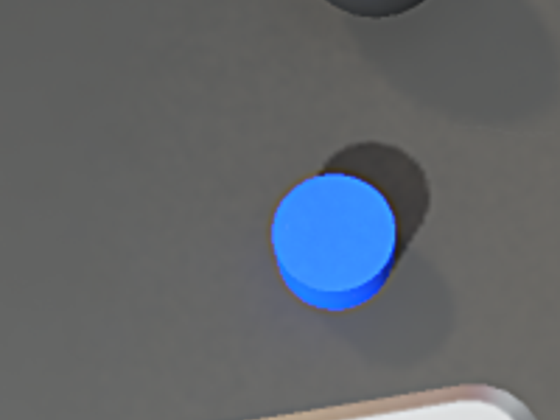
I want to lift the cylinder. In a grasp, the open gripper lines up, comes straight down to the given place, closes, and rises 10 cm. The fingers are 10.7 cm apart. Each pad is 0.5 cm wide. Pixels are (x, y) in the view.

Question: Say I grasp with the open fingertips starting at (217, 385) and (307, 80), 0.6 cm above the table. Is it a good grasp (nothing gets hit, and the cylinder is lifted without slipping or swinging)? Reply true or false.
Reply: false
